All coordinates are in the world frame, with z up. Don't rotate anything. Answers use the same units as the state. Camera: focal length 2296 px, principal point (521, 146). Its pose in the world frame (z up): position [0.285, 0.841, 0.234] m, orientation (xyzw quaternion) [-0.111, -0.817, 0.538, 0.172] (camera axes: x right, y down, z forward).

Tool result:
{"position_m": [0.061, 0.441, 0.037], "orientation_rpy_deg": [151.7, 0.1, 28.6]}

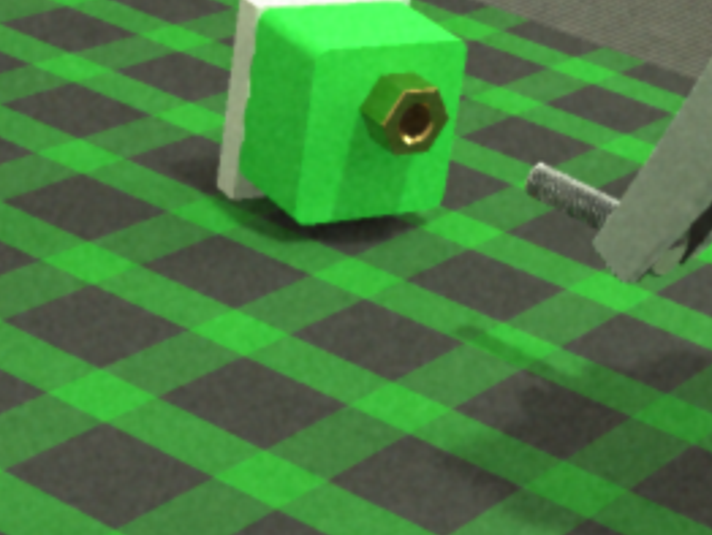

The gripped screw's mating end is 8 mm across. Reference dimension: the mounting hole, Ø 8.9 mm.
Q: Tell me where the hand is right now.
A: [0.061, 0.441, 0.037]
